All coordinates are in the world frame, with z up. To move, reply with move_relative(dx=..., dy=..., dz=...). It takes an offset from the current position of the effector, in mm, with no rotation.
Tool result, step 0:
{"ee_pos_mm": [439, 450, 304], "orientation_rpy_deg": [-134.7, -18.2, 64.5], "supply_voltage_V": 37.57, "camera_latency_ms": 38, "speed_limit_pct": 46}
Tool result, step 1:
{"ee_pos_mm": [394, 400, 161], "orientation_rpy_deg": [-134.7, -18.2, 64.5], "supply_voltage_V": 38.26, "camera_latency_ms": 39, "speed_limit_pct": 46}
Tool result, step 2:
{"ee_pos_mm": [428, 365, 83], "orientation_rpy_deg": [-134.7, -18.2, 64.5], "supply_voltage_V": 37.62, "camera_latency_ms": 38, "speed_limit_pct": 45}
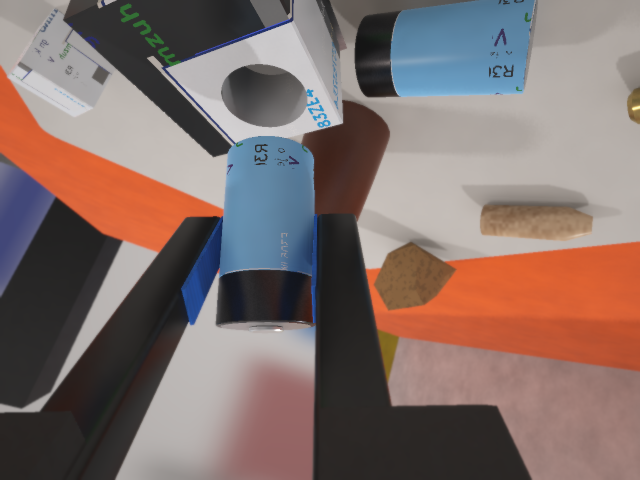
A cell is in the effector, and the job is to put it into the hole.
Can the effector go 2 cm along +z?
move_relative(dx=0, dy=0, dz=20)

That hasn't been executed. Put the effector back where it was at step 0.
move_relative(dx=11, dy=85, dz=221)
